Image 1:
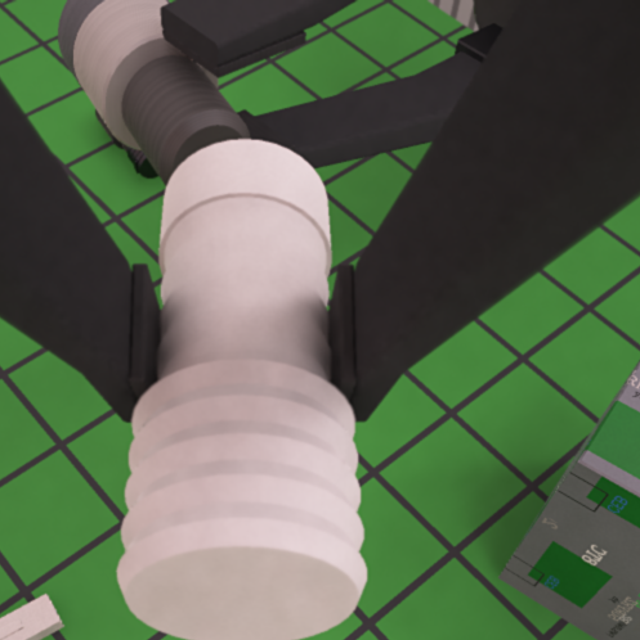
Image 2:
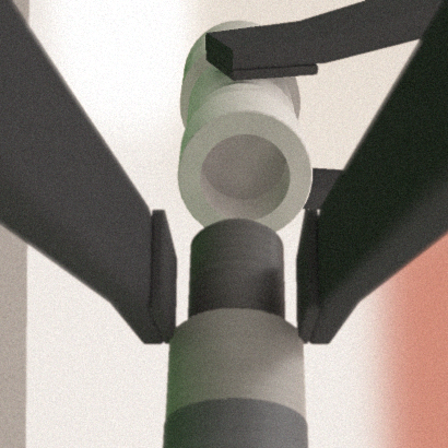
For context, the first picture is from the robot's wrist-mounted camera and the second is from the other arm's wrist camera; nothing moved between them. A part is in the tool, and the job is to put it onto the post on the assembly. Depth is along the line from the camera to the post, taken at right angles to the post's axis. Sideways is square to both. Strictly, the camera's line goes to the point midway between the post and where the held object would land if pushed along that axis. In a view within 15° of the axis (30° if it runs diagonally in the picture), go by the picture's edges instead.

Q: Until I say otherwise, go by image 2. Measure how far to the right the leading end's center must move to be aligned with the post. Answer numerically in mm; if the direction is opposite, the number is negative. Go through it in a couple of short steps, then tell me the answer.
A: Leading end at [245, 179], post at [237, 242]
Gap along the axis ≈ 17.7 mm
Pushed straight on, it lands at [245, 244]
Its miss has a component of 8.1 px to the right
Scale that way ≈ 4.71 px/mm
Offset = 8.1 / 4.71 = 1.7 mm
So: -1.7

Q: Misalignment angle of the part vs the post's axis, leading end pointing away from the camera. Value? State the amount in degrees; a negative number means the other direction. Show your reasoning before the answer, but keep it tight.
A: Leading end at [245, 179]
50 mm back along its center line: [240, 107]
If it were straight, that would be at [245, 25]
The difference has a component of 68.4 px further from the camera
At about 3.13 px/mm, that's 68.4 / 3.13 = 21.9 mm
Its tail end leans asin(21.9 / 50) = 26° that way, so its leading end points nearer to the camera
So: -26

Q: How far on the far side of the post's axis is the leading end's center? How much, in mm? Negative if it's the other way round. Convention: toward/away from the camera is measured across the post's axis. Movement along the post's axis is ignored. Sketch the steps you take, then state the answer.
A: Image 2: leading end at [245, 179], post at [237, 242]
Image 1: leading end at [245, 209], post at [209, 161]
Let g be the gap along the axis, d the offset away from image 2's camera, and s the offset to the right in image 2
s ≈ 1.7 mm
In image 2 it looks 13.7 mm out along the axis: 0.8 g - 0.6 d = 13.7
In image 1 it looks 0.2 mm across the axis (right is positive): -0.87 d + 0.5 s = 0.2
Solving: g = 17.7 mm, d = 0.7 mm
So: 0.7

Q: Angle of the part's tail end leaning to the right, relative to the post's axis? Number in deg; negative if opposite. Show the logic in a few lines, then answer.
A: Leading end at [245, 179]
50 mm back along its center line: [240, 107]
If it were straight, that would be at [245, 25]
The difference has a component of 4.7 px to the left
At about 3.78 px/mm, that's 4.7 / 3.78 = 1.2 mm
Its tail end leans asin(1.2 / 50) = 1° that way, so its leading end points to the right
So: -1
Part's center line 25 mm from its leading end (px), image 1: [244, 307]
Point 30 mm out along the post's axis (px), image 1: [278, 256]
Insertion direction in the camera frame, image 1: [-0.44, -0.74, 0.50]
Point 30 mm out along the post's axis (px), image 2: [237, 135]
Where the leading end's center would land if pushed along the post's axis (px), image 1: [206, 155]
